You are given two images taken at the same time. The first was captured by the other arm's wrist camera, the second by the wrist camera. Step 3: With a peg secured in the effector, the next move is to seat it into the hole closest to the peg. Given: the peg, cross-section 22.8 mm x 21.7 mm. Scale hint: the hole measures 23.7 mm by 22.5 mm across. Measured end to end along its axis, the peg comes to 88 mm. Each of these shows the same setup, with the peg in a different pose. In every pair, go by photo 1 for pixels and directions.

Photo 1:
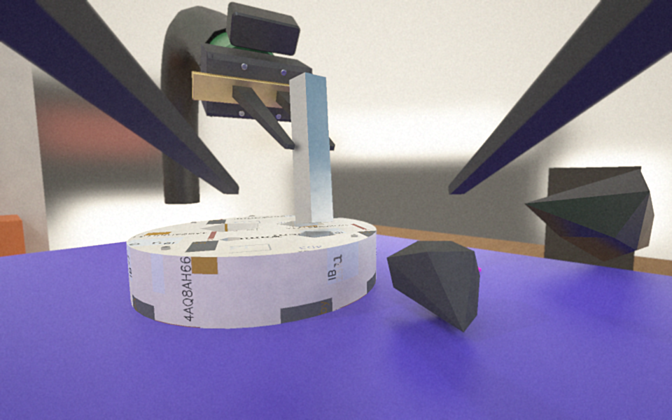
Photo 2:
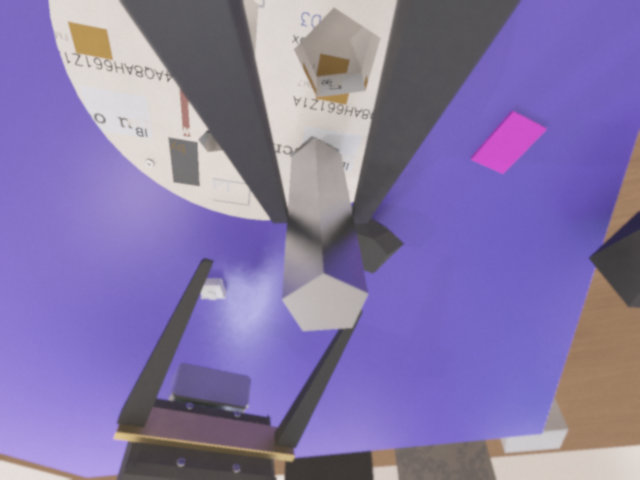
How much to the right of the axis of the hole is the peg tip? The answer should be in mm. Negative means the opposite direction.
-0.5
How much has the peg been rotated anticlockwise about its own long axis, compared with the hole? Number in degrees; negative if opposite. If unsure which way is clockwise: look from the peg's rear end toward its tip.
-4
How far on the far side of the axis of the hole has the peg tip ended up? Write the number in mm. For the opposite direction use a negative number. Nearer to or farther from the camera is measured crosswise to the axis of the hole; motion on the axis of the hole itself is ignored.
+2.4

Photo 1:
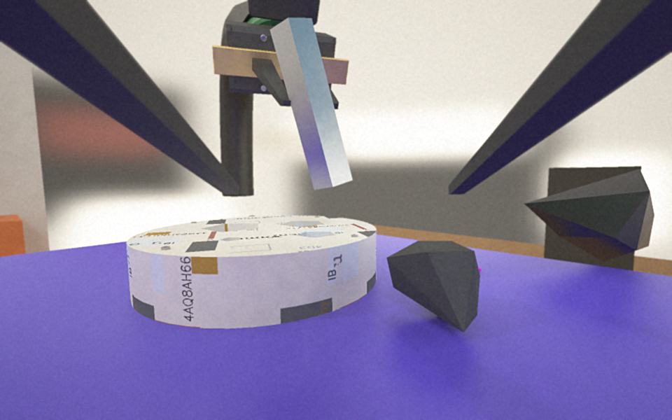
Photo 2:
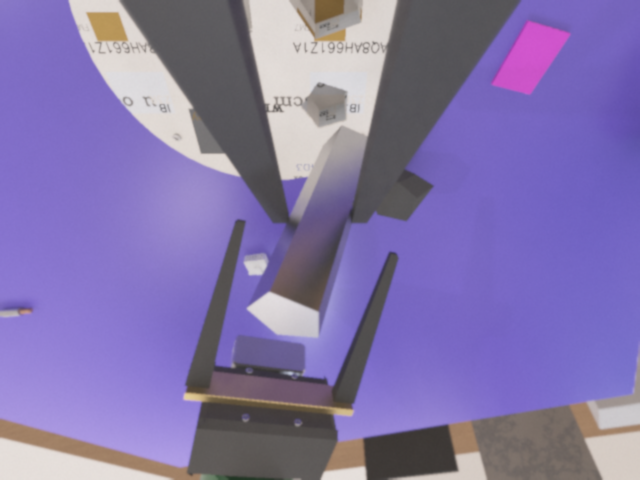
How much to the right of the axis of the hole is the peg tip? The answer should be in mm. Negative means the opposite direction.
+10.6
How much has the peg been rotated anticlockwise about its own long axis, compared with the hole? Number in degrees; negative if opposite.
0
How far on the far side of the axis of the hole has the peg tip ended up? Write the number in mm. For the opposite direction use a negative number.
-2.8

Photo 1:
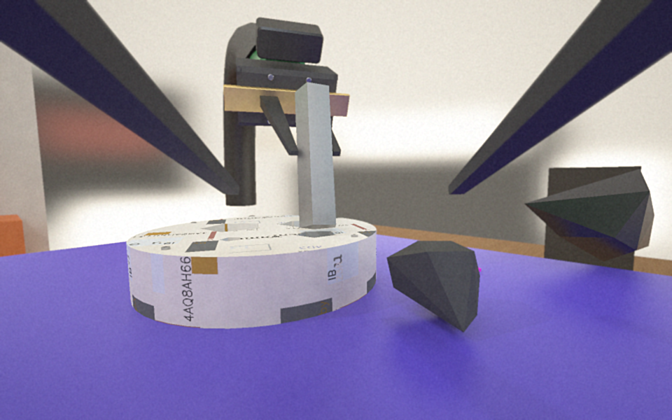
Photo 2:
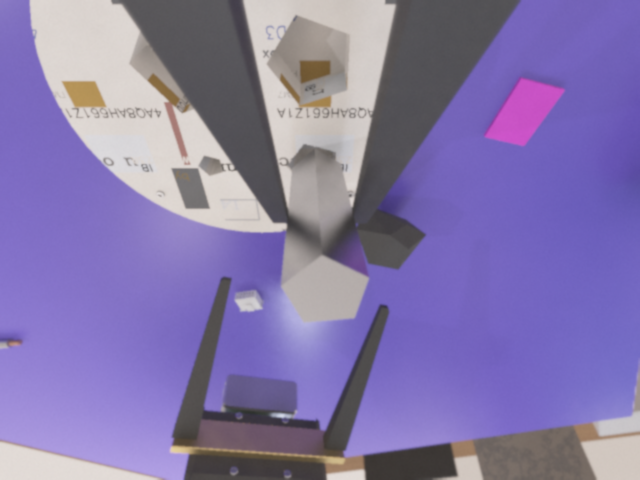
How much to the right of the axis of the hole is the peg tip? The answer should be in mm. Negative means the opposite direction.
+2.0
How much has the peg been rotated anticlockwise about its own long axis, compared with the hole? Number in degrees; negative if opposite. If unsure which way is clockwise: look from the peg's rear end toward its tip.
-13
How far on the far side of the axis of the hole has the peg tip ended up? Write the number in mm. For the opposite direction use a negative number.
-0.7

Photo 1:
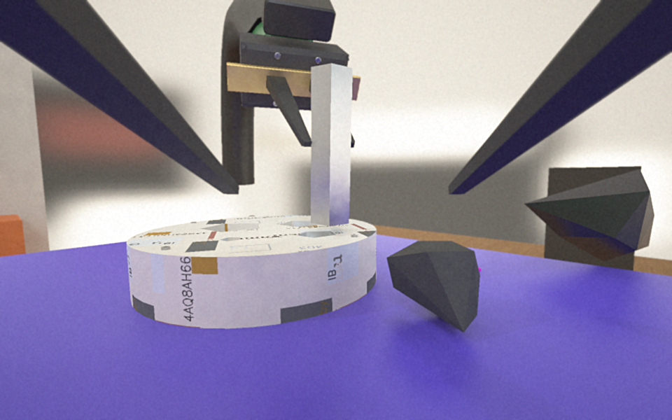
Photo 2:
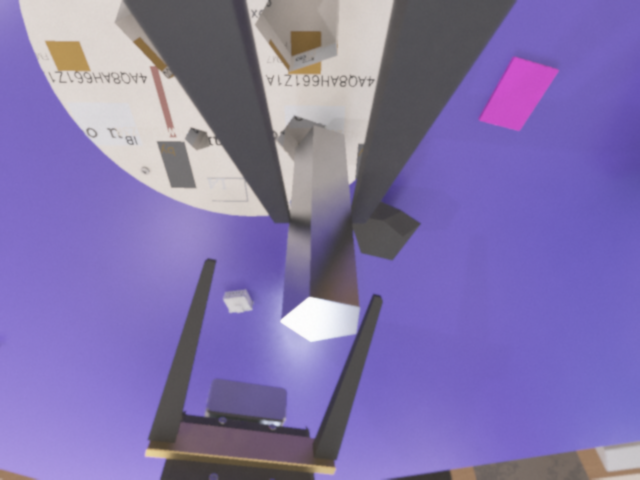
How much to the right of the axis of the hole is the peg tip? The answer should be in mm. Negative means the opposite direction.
+8.5
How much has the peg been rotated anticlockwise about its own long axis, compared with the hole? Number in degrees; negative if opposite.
+1
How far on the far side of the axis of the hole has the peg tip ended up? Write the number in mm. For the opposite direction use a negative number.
+1.8

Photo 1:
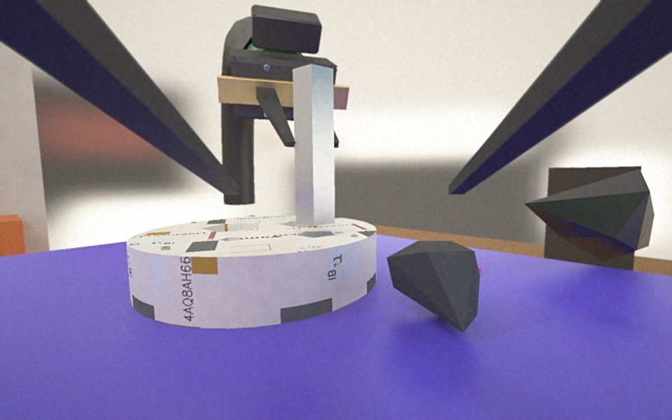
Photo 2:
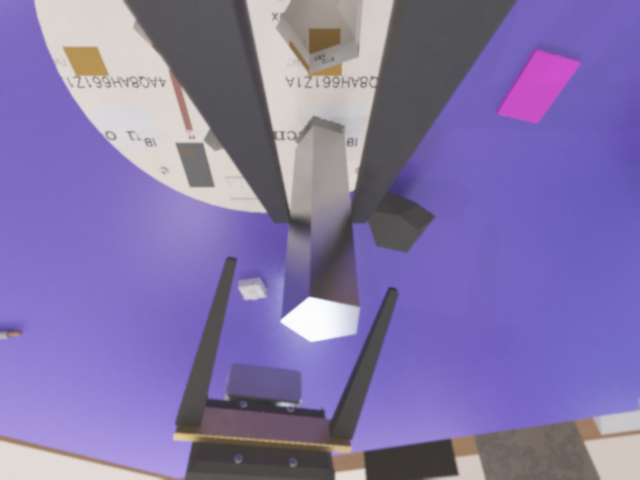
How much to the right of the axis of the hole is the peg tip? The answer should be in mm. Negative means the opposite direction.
0.0
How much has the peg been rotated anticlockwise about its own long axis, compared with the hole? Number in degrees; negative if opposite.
0
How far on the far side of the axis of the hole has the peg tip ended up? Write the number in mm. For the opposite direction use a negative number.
0.0
